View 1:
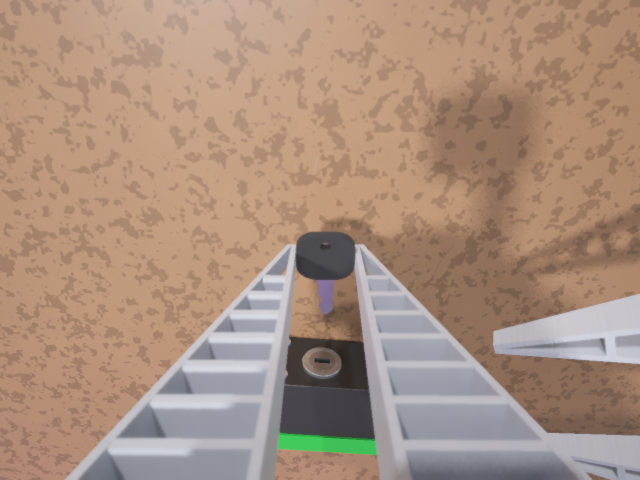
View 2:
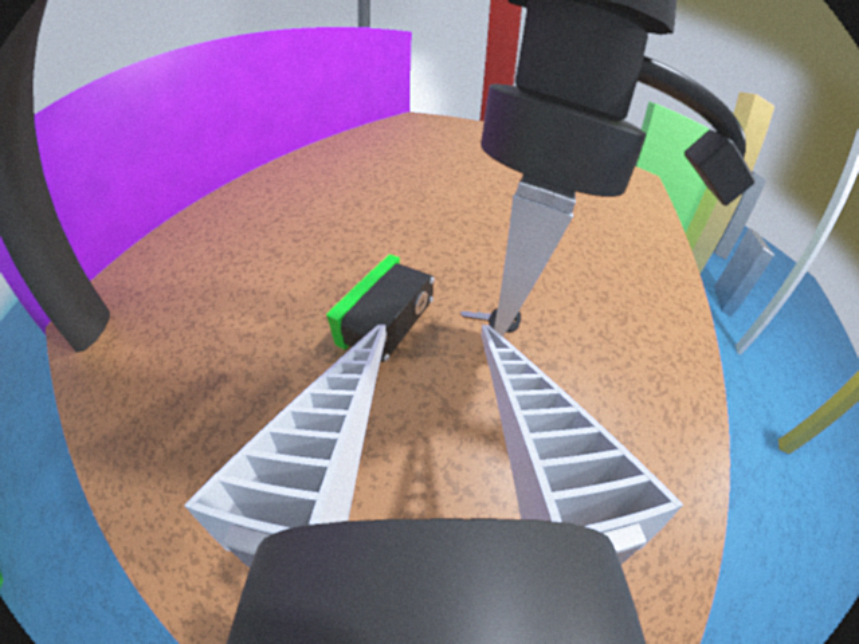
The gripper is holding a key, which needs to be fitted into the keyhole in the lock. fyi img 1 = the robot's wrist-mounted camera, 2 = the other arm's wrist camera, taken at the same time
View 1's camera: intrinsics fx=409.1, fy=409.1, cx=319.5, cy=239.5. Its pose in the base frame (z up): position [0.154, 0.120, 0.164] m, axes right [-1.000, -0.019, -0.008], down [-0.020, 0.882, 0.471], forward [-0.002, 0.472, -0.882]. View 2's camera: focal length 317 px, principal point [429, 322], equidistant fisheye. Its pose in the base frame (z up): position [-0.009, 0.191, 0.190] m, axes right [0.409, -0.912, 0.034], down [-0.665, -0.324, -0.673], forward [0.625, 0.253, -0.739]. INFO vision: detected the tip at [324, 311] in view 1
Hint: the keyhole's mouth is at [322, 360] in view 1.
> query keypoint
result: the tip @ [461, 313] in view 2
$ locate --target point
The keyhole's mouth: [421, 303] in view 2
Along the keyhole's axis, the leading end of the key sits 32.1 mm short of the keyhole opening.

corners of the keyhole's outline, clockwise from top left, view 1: [314, 357], [329, 359], [329, 363], [314, 362]
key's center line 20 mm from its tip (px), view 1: [324, 280]
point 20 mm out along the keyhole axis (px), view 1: [326, 328]
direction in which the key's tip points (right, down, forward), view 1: [0.00, 0.74, 0.67]
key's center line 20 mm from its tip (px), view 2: [486, 317]
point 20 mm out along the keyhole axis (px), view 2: [445, 312]
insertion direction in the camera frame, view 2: [-0.88, -0.37, 0.29]
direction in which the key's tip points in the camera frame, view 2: [-0.90, -0.14, 0.42]
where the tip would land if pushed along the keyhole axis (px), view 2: [423, 298]
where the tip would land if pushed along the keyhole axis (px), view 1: [318, 366]
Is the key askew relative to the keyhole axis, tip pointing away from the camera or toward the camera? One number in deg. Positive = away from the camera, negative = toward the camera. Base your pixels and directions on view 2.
8
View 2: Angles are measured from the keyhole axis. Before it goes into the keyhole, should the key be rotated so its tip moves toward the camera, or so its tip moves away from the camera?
It should be rotated so its tip moves toward the camera.
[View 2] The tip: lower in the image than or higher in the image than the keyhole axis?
higher
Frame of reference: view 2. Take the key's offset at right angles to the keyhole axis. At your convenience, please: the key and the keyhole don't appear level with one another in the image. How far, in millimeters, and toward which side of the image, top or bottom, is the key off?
Toward the top, 3.8 mm
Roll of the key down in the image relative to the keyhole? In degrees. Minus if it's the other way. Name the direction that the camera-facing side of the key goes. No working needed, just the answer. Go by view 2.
0
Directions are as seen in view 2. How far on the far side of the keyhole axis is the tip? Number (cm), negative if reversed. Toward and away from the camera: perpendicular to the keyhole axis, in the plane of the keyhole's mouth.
-0.14
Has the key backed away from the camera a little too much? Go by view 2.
No
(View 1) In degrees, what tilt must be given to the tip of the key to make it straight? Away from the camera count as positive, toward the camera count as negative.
-15°
